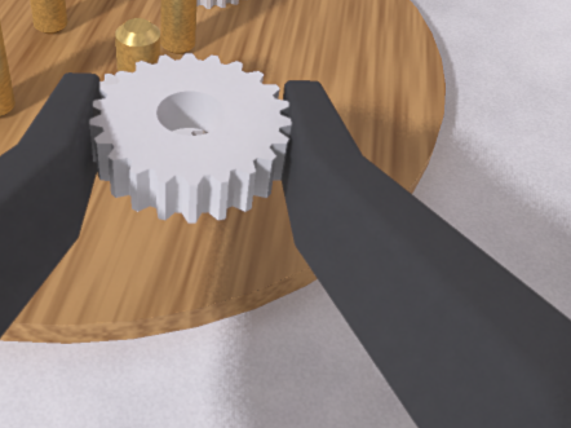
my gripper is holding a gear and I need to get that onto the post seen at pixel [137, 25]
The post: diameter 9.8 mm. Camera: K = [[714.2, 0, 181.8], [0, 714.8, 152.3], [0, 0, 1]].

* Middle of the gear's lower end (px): (189, 149)
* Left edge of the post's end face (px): (123, 25)
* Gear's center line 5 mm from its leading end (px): (190, 127)
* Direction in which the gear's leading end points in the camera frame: [-0.01, 0.73, 0.69]
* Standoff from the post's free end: 2.9 mm
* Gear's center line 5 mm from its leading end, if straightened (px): (190, 127)
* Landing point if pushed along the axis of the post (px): (189, 162)
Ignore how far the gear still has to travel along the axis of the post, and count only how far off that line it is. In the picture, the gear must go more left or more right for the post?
More left
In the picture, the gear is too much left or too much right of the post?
Too much right
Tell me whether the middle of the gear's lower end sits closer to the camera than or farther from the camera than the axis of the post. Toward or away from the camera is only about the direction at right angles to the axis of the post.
Closer
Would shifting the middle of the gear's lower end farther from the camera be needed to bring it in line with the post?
Yes
